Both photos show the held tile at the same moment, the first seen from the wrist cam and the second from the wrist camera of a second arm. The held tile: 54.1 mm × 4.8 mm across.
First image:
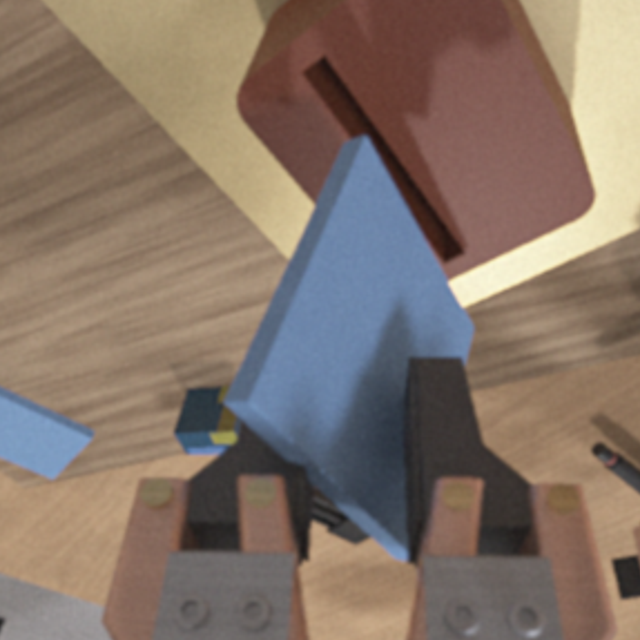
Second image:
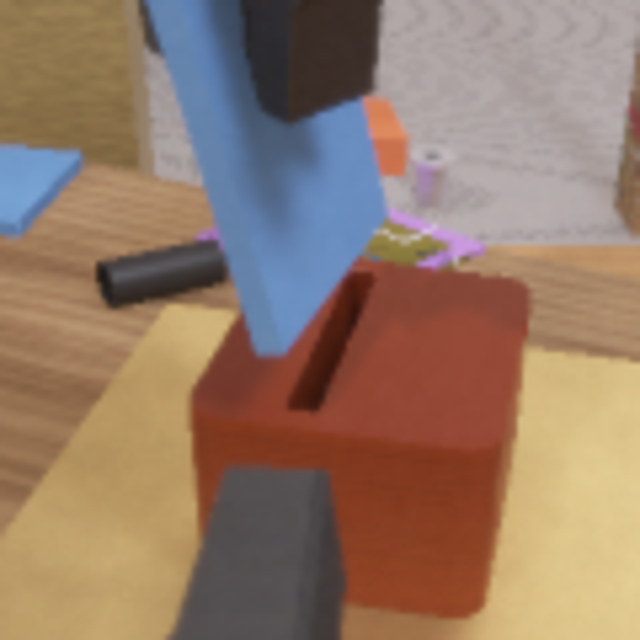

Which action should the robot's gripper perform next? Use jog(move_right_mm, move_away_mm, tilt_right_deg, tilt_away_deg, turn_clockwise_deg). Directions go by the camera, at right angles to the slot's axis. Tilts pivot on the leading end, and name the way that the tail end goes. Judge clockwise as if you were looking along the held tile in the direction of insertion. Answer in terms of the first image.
jog(-6.3, -7.3, 12, -8, -7)
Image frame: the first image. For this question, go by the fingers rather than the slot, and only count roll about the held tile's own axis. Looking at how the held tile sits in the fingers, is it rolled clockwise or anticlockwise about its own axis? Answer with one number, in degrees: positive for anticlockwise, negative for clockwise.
30
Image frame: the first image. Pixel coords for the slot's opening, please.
(391, 172)
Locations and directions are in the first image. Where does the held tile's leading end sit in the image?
(417, 245)
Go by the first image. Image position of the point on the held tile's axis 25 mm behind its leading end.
(387, 337)
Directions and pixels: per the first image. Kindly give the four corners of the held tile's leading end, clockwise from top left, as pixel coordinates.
(344, 141), (366, 134), (474, 326), (455, 328)
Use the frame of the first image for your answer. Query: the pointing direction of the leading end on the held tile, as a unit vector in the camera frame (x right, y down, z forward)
[0.28, -0.81, 0.51]
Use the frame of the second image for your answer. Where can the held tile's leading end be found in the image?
(329, 279)
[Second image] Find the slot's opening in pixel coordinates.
(335, 333)
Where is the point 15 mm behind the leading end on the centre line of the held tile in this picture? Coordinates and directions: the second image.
(307, 196)
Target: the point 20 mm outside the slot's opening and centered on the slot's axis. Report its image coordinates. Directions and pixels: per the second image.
(335, 233)
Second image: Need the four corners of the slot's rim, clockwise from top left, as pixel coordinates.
(349, 269), (377, 272), (317, 412), (284, 407)
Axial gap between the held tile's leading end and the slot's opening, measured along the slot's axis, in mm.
16 mm
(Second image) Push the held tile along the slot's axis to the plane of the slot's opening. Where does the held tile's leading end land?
(329, 359)
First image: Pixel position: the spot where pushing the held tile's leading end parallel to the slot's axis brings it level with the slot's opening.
(418, 202)
